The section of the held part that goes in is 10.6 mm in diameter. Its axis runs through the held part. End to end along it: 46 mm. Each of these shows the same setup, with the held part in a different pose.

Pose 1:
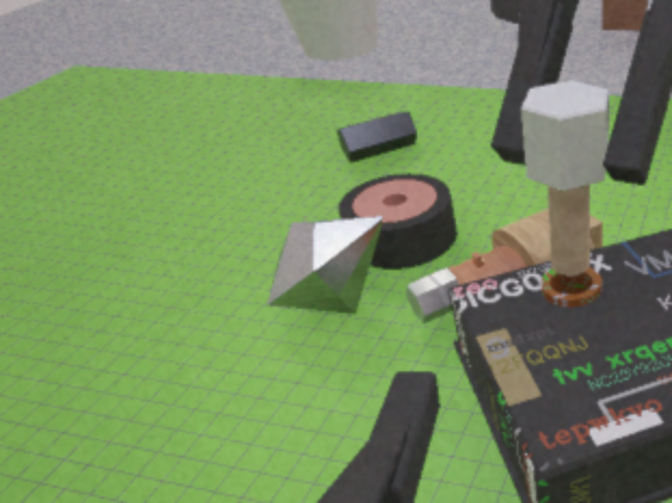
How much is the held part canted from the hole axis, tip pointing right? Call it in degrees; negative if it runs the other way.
0
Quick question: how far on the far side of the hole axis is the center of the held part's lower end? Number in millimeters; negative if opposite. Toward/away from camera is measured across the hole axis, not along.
0.0
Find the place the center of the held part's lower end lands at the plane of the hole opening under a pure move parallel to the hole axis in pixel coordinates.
(571, 281)

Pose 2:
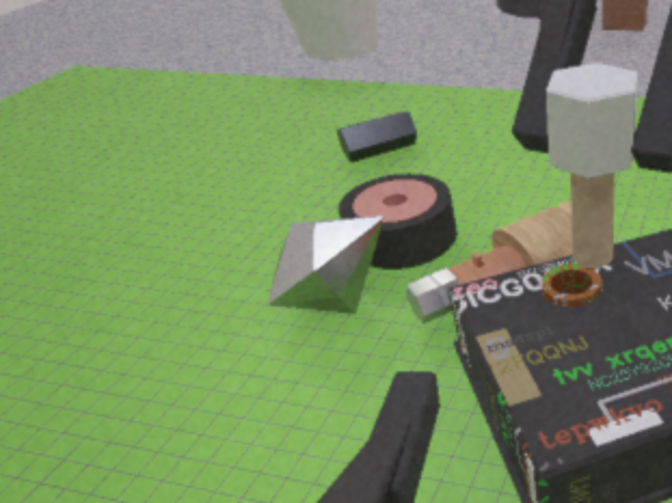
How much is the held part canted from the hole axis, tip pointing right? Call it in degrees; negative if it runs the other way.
0
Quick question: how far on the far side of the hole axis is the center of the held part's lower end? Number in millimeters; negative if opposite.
-4.3
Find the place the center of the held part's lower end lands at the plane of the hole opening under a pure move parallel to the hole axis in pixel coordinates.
(592, 290)

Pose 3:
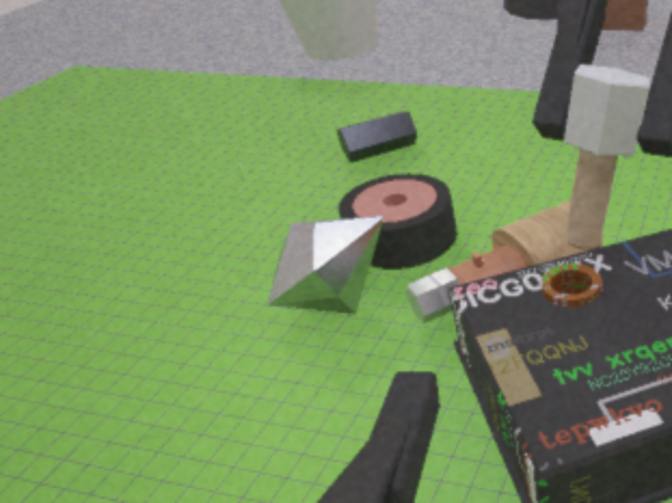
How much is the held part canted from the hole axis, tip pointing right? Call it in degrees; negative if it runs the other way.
-11
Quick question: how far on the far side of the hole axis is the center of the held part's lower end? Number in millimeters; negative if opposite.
+13.9
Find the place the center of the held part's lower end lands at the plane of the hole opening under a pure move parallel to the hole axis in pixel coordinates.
(581, 252)

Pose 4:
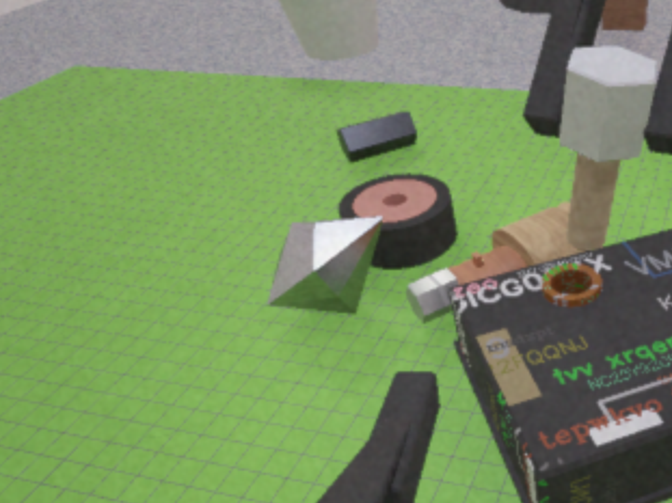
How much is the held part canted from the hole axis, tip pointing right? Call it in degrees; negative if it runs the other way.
-8
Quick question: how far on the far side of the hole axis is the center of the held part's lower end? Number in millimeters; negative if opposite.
+0.3
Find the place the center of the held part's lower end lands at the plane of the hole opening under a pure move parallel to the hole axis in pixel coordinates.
(585, 280)

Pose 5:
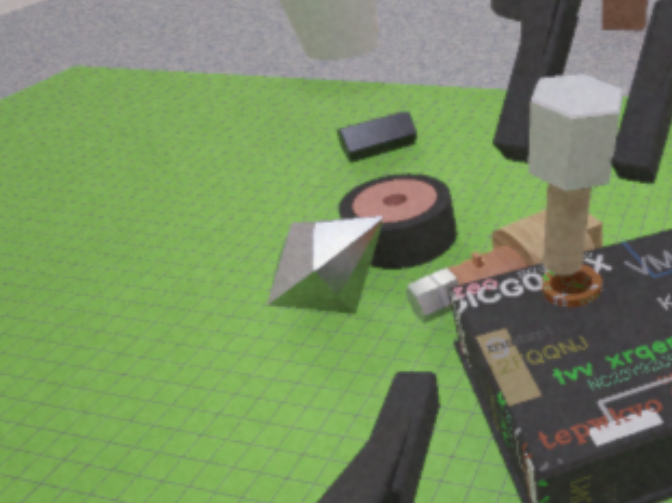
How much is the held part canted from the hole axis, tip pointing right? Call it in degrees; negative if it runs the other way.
-6
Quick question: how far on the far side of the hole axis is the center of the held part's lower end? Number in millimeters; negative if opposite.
-4.3
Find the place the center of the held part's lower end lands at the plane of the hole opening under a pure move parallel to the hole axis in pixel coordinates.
(563, 290)

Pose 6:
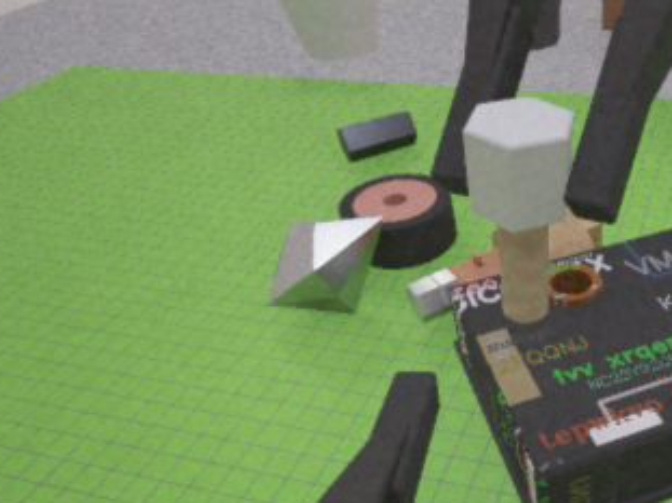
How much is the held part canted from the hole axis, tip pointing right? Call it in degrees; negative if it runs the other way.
-3
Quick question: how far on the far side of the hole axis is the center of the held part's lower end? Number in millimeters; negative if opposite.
-27.9
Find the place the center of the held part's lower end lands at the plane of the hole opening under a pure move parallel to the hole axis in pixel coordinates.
(529, 350)
